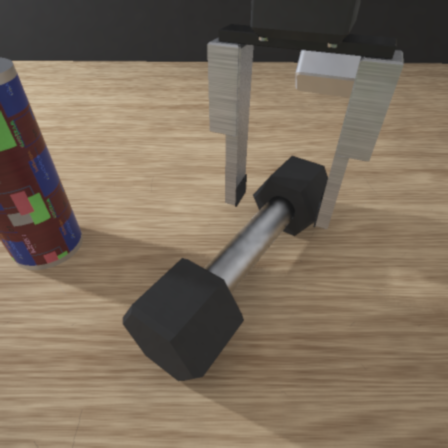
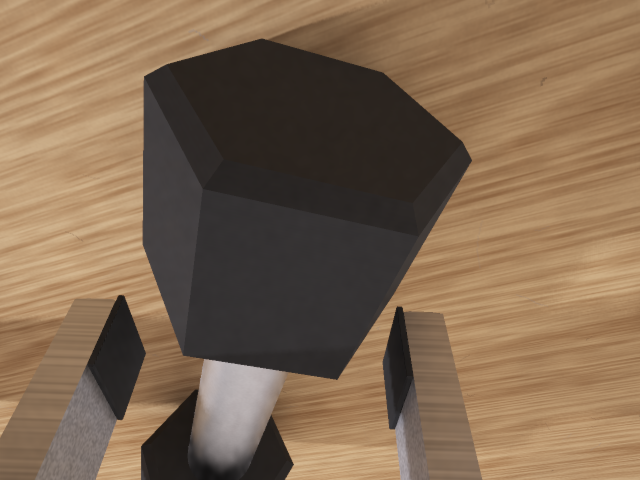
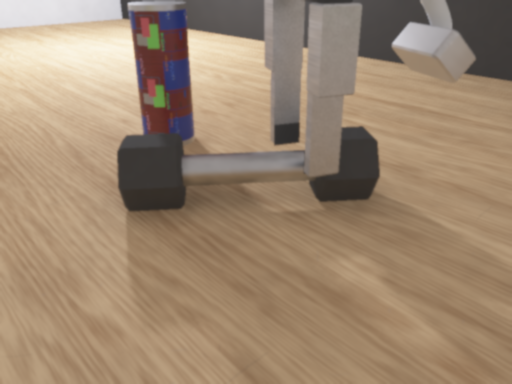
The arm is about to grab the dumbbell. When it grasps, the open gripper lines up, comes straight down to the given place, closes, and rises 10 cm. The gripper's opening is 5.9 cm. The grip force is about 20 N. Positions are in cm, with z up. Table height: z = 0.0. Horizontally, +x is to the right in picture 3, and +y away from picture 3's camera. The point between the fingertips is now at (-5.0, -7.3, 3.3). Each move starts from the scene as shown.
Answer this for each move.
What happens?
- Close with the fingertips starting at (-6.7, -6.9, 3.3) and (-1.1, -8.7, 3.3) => A finger hits the dumbbell on the way in.
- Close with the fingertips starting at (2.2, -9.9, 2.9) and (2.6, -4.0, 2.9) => The fingers miss it, and close on air.
